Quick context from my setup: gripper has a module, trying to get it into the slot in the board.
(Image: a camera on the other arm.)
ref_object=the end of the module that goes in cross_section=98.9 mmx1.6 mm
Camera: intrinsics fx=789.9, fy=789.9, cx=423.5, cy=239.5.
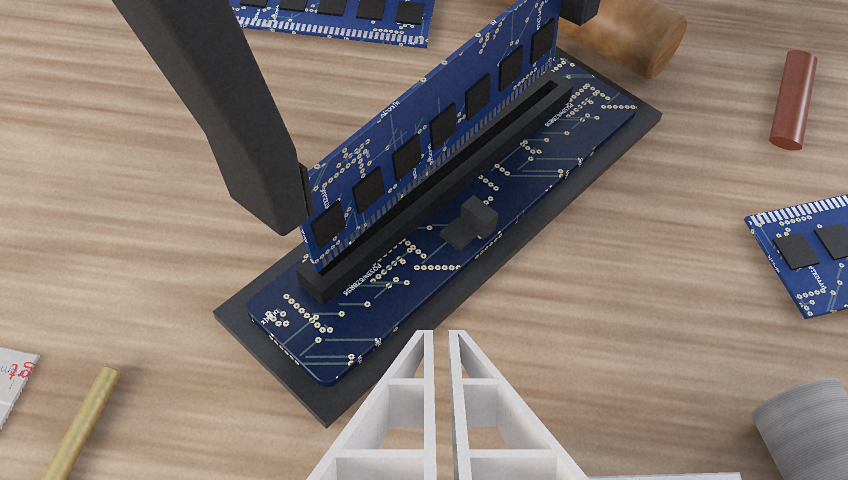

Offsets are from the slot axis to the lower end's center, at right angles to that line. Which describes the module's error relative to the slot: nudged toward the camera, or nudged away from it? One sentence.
It's nudged toward the camera.

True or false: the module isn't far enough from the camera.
True

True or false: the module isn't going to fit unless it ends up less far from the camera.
False

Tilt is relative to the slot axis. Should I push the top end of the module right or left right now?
Right

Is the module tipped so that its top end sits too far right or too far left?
left

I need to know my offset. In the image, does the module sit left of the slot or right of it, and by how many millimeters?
Left of it, 1 mm

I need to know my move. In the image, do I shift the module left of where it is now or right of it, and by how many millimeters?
Right of it, 1 mm

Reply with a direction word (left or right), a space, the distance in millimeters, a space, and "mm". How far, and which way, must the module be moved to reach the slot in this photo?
right 1 mm

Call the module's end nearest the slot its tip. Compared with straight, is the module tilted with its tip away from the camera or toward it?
It's tilted with its tip away from the camera.

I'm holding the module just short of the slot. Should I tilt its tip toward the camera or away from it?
Toward the camera.
